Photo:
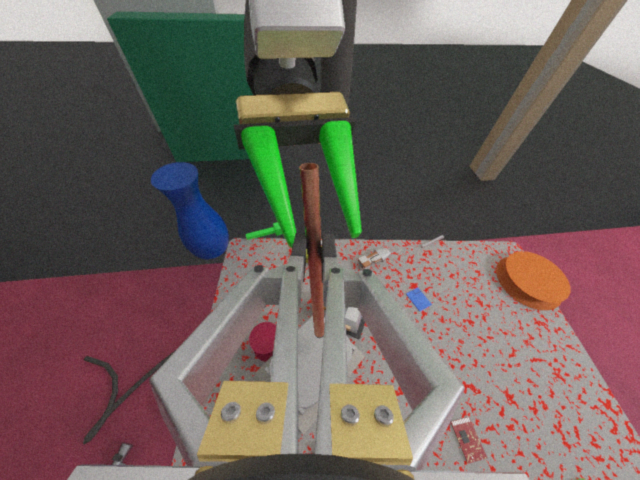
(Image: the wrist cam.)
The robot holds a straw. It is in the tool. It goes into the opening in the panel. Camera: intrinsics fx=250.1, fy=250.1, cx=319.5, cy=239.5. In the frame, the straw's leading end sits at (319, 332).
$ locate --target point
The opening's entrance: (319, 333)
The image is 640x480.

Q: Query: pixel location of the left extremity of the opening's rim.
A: (314, 332)

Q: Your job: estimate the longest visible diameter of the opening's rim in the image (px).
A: 10

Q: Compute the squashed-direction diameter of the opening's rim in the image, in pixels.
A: 10

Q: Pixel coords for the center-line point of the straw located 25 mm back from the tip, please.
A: (318, 316)

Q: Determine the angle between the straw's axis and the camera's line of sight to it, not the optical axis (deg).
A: 30.0

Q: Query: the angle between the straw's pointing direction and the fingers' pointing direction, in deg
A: 75.4

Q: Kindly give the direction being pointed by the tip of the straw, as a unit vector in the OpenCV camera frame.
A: [0.03, 0.77, 0.64]

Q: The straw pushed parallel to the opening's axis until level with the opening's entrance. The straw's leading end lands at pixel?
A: (318, 340)

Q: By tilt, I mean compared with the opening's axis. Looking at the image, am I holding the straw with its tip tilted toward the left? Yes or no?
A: No

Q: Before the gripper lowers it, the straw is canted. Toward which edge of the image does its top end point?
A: Left

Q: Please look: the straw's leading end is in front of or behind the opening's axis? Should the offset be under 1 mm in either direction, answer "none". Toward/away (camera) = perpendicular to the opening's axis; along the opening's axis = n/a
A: In front

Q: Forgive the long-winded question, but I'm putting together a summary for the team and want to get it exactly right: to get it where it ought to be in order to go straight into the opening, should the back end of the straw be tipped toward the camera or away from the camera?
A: Toward

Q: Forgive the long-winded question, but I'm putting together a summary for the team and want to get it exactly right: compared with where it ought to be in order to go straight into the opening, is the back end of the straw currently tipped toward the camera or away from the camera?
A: Away
